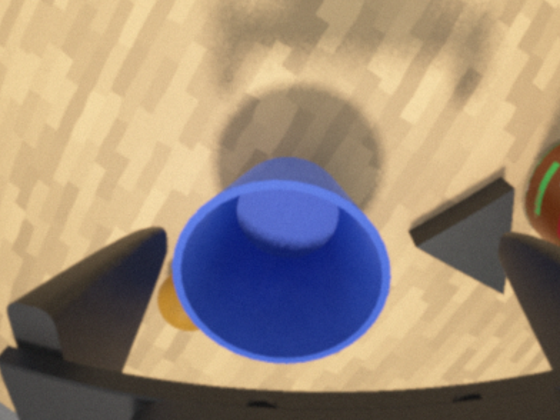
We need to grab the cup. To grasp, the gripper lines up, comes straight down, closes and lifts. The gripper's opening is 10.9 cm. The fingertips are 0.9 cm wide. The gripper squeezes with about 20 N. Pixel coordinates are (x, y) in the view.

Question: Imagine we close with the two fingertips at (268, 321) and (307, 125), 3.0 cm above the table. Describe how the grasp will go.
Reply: It's held firmly, and lifts cleanly.
